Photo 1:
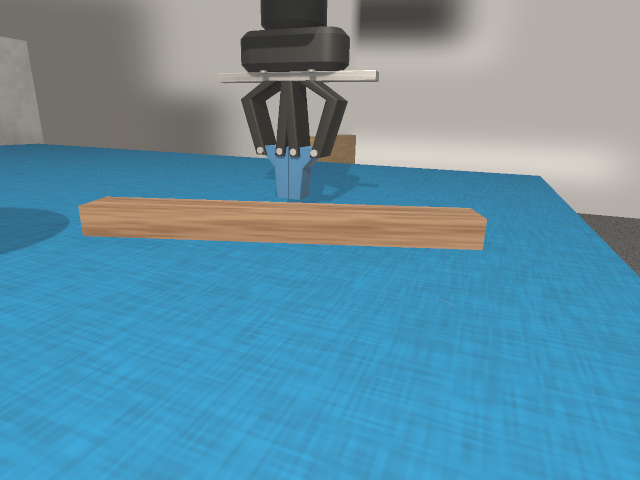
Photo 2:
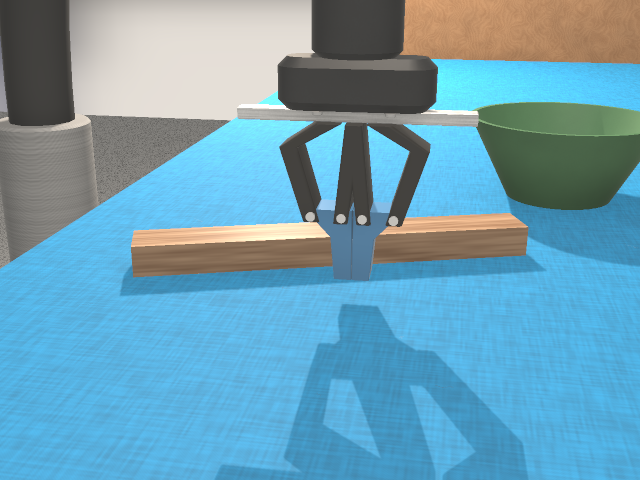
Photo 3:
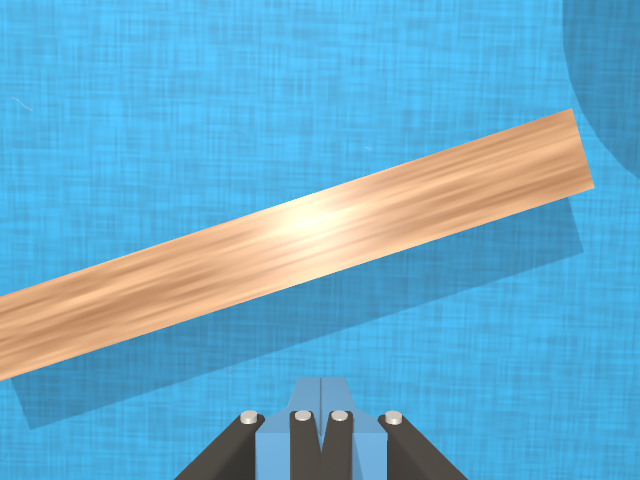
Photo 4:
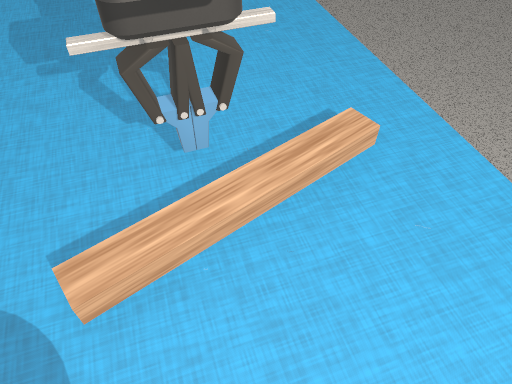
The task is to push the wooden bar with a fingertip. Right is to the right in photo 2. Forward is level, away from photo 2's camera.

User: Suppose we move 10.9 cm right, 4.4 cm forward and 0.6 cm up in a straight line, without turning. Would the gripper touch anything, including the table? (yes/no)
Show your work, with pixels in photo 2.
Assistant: Path of the gripper's tip: (353, 273) to (545, 234)
Height above the table: 1.3 cm to 1.9 cm
Nothing is in the way.
Answer: no
